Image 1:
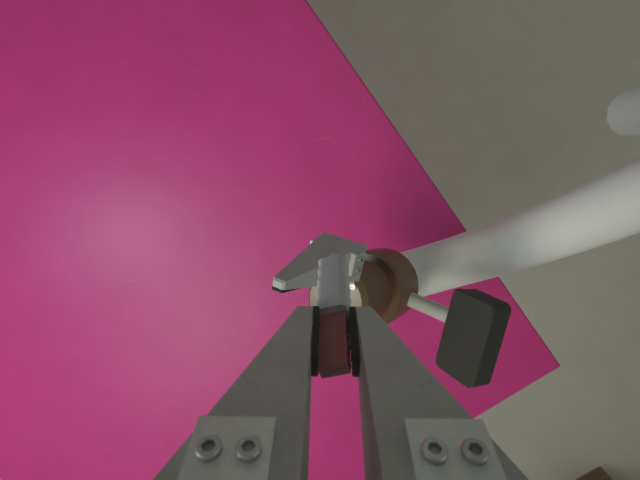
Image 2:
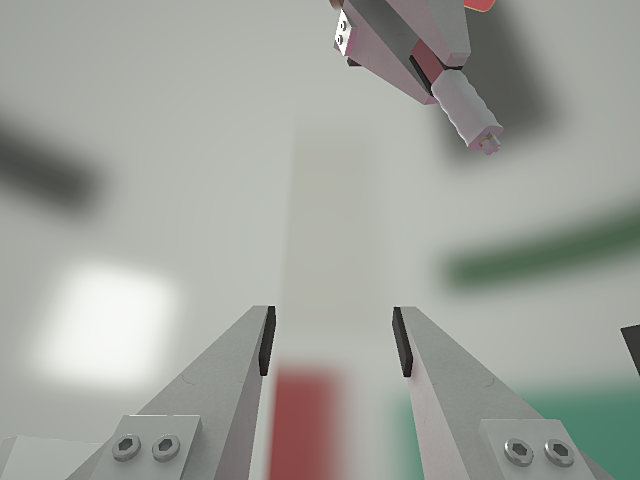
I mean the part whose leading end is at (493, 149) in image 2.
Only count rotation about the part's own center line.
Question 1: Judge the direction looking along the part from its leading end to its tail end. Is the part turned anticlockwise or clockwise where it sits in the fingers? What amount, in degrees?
16 deg clockwise
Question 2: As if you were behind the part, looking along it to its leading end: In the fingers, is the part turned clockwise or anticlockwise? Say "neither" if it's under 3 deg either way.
Anticlockwise
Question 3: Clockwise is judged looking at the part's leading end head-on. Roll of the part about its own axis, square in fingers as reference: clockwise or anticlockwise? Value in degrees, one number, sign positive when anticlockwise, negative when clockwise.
-16
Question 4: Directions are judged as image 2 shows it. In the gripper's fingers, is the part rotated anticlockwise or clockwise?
Clockwise
